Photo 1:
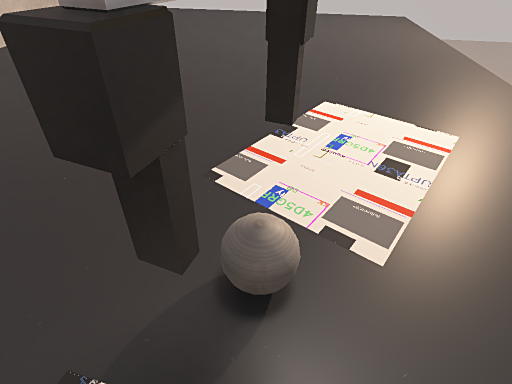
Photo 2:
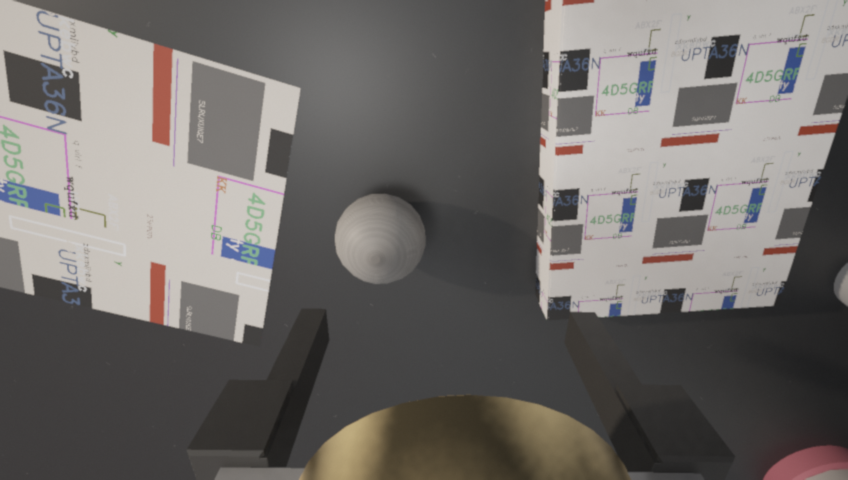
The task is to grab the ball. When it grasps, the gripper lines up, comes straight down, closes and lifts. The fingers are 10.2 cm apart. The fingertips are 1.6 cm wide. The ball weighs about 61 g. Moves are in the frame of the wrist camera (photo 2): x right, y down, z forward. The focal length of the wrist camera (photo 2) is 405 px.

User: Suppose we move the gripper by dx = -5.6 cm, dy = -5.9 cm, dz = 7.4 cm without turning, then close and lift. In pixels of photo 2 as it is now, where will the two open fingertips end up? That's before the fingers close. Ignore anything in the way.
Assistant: (265, 202) and (432, 203)

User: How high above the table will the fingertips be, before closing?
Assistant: 3.4 cm

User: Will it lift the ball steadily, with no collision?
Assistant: No.

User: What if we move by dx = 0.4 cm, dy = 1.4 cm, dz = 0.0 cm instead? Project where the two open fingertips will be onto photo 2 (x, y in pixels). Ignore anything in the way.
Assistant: (337, 357) and (576, 360)

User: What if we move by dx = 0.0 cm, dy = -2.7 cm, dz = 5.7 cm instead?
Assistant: (351, 255) and (531, 257)

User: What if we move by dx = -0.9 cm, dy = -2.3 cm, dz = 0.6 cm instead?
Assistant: (310, 269) and (541, 271)

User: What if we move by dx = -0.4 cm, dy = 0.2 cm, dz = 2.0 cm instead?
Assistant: (329, 320) and (543, 323)

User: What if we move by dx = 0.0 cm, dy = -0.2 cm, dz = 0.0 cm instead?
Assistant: (327, 318) and (566, 321)

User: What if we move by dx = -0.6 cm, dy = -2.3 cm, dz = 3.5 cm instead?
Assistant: (332, 264) and (530, 267)

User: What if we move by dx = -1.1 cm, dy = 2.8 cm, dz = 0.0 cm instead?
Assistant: (302, 390) and (541, 392)

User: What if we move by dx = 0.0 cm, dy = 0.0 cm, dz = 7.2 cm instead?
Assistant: (356, 299) and (524, 301)
